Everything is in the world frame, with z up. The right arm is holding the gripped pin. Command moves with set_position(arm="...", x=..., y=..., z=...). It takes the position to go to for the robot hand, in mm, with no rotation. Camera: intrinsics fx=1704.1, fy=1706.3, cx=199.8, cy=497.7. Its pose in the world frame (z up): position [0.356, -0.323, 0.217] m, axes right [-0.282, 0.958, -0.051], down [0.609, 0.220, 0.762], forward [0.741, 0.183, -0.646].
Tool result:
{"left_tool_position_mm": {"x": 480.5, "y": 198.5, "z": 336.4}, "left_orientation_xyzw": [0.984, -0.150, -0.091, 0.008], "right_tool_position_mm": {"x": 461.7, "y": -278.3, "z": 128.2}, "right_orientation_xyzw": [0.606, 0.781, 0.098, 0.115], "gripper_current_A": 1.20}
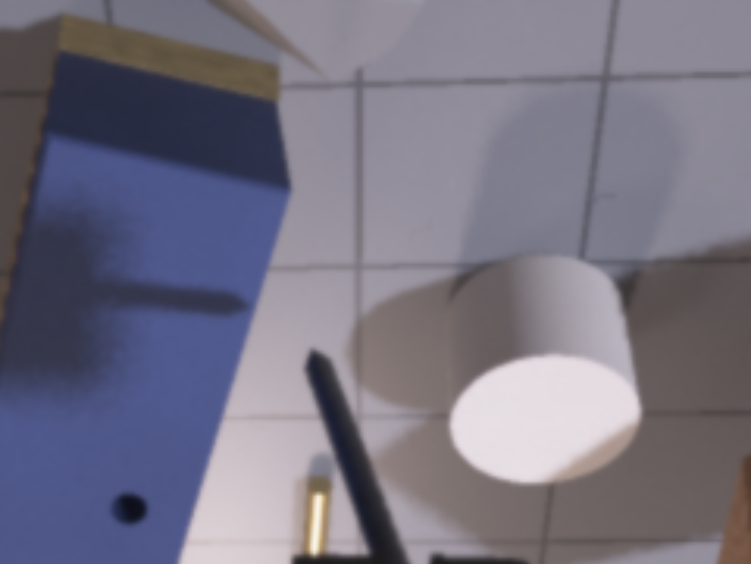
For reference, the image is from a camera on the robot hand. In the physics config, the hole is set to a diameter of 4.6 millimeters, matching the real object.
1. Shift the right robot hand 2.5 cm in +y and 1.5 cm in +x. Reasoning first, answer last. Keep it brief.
Now at {"x": 461.7, "y": -278.3, "z": 128.2}
Move by {"x": 15.0, "y": 25.0, "z": 0.0}
x: 461.7 + 15.0 = 476.7
y: -278.3 + 25.0 = -253.3
z: 128.2 + 0.0 = 128.2
Answer: set_position(arm="right", x=476.7, y=-253.3, z=128.2)
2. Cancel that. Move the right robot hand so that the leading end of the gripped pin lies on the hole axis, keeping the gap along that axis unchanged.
set_position(arm="right", x=493.0, y=-290.3, z=137.6)
